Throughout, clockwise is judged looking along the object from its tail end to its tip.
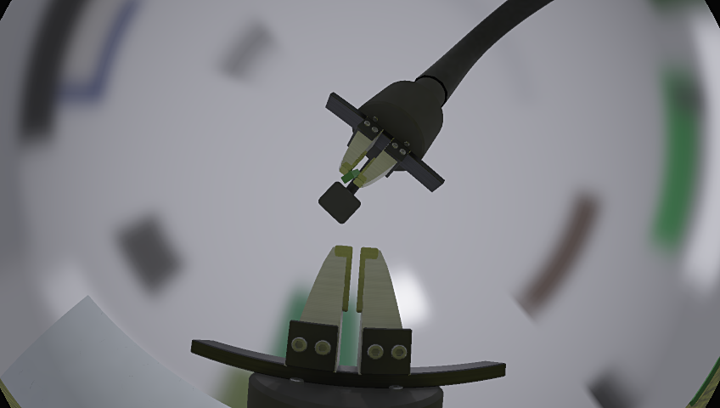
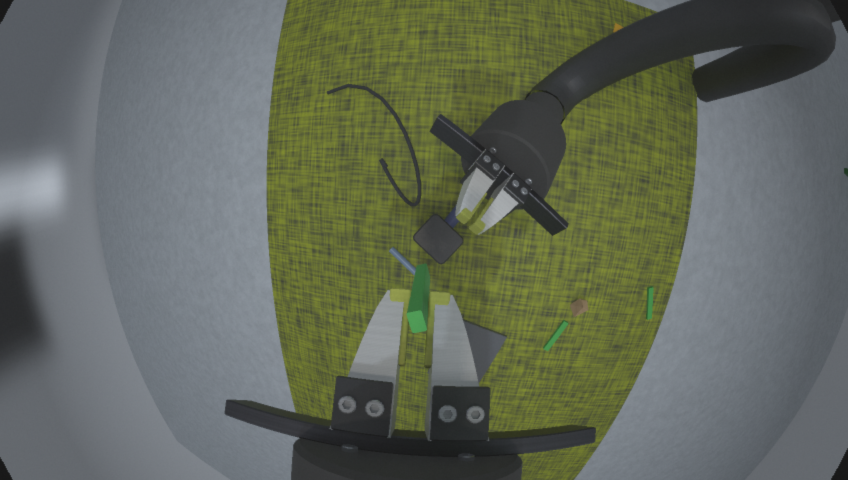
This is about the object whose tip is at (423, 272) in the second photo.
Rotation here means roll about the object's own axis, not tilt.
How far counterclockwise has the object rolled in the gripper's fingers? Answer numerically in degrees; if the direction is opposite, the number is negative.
18.2

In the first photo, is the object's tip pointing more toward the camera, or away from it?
toward

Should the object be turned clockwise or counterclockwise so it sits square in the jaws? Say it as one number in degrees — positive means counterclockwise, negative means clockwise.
-18.2
